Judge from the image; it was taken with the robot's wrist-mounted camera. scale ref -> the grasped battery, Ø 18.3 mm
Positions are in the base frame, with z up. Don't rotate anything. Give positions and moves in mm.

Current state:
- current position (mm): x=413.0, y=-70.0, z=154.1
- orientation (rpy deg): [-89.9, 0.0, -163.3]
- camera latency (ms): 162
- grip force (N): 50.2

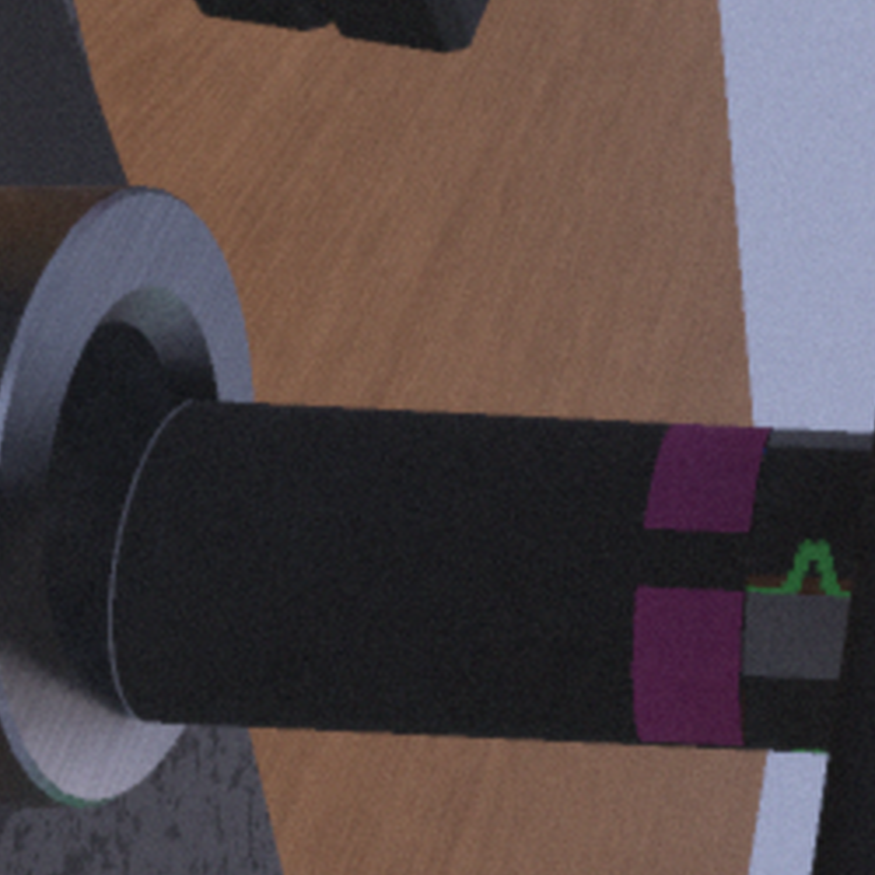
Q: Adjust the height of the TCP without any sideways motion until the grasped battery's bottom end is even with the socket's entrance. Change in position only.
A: x=0.0, y=0.0, z=-0.6

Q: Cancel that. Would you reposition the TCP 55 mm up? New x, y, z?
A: x=413.0, y=-70.0, z=209.1
